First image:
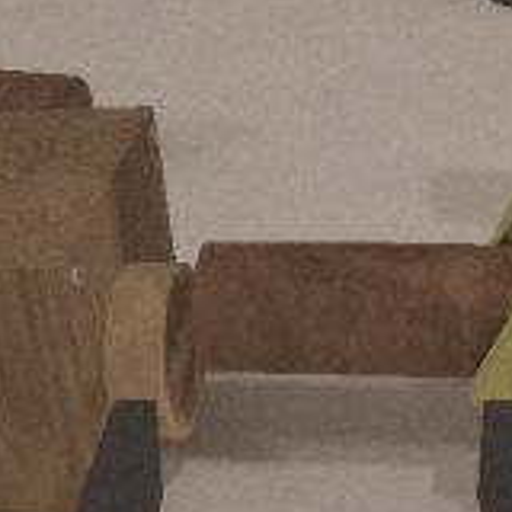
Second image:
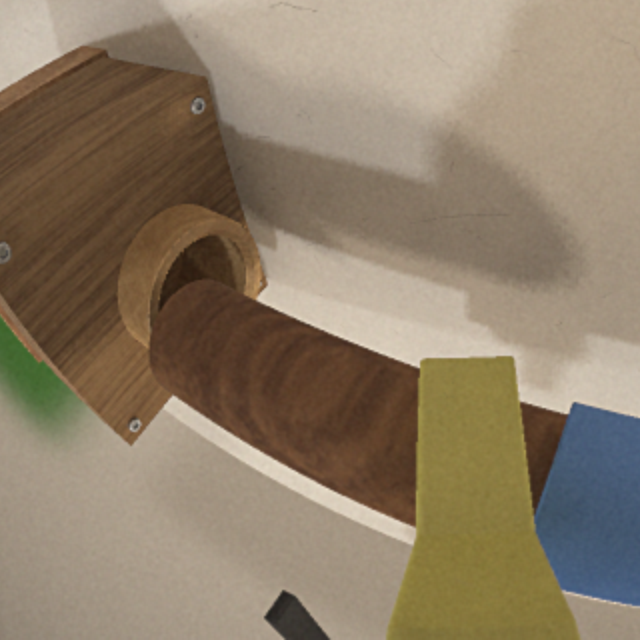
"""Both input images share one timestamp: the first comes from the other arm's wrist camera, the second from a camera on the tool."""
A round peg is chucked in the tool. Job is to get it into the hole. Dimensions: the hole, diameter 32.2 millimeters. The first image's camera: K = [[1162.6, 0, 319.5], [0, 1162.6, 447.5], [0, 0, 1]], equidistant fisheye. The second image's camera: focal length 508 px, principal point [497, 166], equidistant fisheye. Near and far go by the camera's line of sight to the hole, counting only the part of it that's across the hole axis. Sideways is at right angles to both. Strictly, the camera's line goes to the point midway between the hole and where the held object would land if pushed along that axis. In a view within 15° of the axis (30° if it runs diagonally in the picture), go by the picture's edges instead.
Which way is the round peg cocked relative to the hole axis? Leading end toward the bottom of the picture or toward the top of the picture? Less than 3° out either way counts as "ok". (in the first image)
ok
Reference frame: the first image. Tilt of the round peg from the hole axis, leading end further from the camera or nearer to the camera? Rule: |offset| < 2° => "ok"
ok
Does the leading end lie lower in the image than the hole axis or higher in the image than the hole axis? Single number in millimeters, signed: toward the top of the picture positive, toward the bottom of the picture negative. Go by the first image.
10.4
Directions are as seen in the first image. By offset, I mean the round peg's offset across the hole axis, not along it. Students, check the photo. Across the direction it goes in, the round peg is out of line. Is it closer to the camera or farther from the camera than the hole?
Closer
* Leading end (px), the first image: [207, 306]
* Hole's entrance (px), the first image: [185, 351]
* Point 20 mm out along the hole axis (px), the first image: [269, 353]
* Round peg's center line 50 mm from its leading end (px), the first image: [427, 310]
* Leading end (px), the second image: [195, 337]
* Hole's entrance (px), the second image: [210, 296]
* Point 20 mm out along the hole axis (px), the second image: [266, 325]
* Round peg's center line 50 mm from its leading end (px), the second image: [373, 429]
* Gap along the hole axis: 6.5 mm
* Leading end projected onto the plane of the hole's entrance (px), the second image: [178, 327]
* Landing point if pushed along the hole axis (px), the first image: [179, 306]
